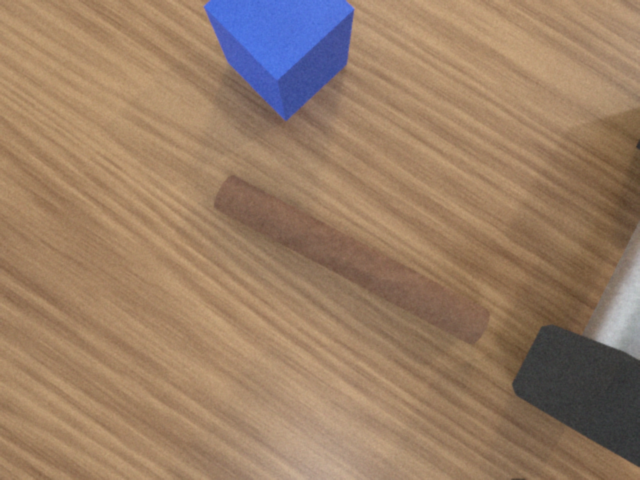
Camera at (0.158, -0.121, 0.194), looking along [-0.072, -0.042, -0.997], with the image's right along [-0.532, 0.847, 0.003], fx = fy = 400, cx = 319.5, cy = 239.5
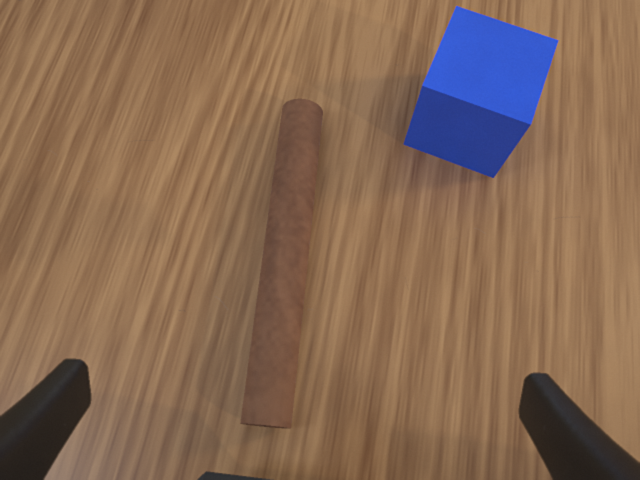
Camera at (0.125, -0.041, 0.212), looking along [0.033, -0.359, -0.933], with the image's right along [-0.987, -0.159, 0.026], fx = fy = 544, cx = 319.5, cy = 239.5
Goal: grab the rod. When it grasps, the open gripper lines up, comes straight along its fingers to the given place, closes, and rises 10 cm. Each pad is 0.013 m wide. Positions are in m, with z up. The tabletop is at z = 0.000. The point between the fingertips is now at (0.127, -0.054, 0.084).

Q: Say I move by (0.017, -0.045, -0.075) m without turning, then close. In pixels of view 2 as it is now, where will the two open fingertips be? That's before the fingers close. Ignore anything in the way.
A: (153, 280) and (407, 288)

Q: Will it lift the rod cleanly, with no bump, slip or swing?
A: Yes
